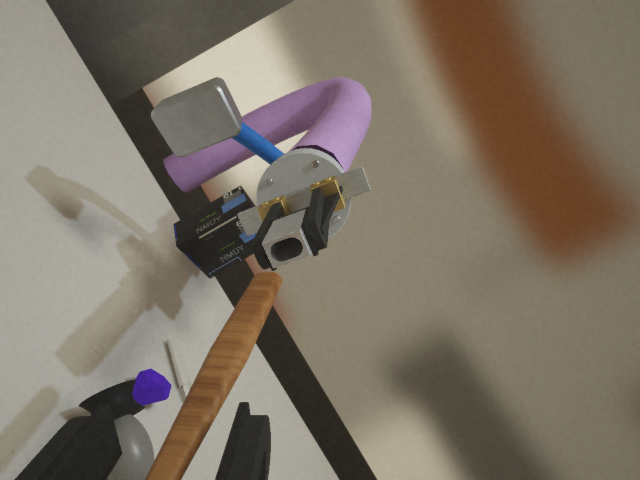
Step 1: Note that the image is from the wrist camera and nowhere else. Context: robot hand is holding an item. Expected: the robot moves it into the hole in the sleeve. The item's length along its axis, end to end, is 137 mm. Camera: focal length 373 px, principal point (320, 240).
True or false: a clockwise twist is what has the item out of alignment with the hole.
True

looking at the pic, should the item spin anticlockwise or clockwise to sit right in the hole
anticlockwise

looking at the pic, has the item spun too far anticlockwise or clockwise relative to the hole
clockwise

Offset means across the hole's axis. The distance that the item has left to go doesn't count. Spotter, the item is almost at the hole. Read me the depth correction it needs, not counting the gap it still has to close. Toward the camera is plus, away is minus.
+8.8 mm

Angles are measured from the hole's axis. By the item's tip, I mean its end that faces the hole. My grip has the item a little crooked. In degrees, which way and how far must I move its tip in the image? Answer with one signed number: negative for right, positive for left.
4°

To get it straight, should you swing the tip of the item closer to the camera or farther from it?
farther

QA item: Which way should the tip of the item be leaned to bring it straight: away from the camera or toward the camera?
The tip should be leaned 6° away from the camera.

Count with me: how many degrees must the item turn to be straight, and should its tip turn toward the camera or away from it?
6 degrees, away from the camera.

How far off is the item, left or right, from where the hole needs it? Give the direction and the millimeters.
2.8 mm left
